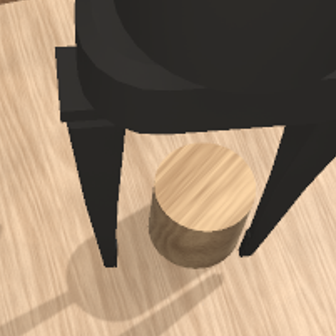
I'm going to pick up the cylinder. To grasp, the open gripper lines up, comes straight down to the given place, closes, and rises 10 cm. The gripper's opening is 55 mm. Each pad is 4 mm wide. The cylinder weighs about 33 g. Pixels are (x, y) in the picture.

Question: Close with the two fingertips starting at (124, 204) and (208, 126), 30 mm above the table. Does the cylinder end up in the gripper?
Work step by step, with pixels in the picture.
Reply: Way in: clear.
The fingers overlap it by 7 mm from their tips.
They meet a corner or a slope.
That's too steep for friction to hold.
Answer: No.
